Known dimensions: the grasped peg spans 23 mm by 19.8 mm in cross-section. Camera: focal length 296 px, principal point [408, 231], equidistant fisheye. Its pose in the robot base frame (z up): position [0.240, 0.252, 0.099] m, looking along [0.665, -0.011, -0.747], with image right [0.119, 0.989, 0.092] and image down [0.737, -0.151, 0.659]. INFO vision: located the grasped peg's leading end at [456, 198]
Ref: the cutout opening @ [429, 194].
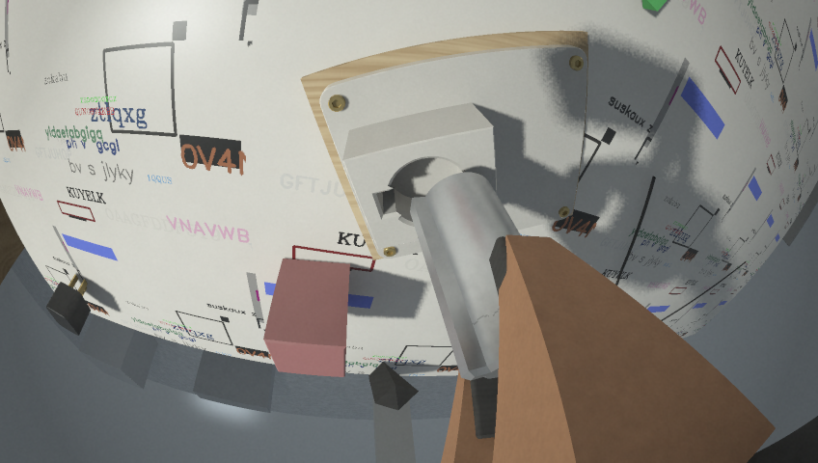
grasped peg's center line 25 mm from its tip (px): [491, 274]
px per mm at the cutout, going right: 3.5
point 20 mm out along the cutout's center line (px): [442, 243]
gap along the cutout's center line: 4.0 mm
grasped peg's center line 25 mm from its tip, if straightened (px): [481, 266]
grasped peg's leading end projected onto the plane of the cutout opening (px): [453, 190]

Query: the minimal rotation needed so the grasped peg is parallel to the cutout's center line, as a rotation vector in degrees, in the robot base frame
[6, -9, 0]

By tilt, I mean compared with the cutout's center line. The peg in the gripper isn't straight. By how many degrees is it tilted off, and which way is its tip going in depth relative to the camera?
10.0°, tip toward the camera

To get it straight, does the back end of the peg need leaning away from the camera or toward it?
Toward the camera

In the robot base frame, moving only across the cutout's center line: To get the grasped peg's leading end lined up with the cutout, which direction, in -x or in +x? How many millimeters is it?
+x, 0.4 mm

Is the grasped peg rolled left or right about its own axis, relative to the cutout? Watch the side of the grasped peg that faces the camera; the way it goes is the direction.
right

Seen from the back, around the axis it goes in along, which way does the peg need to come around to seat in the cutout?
Counterclockwise

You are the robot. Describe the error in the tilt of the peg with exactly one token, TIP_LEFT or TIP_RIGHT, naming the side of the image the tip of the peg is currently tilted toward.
TIP_LEFT

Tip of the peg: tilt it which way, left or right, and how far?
4.4° to the right

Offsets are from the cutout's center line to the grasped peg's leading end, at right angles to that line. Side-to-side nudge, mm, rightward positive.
-6.8 mm

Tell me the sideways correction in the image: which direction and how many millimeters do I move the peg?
Left, 6.8 mm

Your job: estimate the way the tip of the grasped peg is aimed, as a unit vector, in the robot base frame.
[-0.15, -0.11, -0.98]

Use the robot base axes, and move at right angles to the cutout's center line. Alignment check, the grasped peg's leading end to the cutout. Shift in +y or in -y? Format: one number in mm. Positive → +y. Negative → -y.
-6.9
